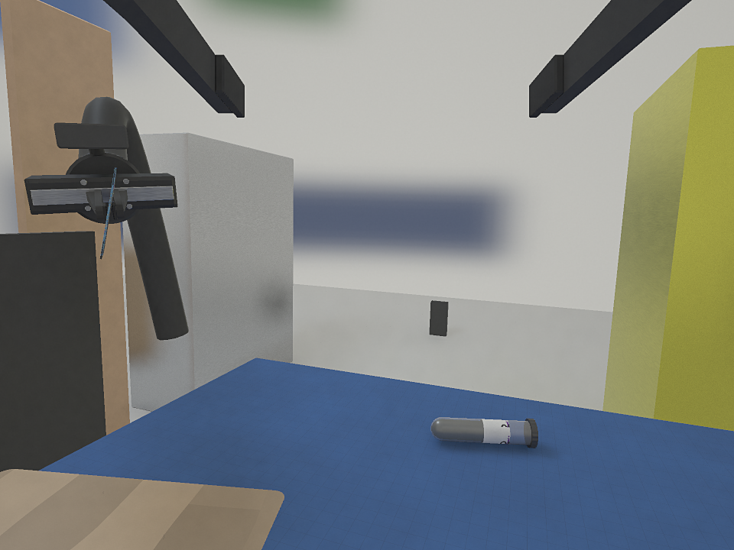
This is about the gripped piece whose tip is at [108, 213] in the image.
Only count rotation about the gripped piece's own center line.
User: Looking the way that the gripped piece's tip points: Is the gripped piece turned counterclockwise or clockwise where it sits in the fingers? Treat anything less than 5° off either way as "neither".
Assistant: Counterclockwise
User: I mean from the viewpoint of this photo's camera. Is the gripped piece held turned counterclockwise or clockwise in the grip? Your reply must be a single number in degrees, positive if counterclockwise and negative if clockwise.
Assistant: -15
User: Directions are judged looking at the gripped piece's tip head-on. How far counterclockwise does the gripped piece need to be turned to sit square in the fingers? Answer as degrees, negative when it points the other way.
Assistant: 15
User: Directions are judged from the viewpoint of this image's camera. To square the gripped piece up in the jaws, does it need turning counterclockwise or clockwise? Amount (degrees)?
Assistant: 15° counterclockwise
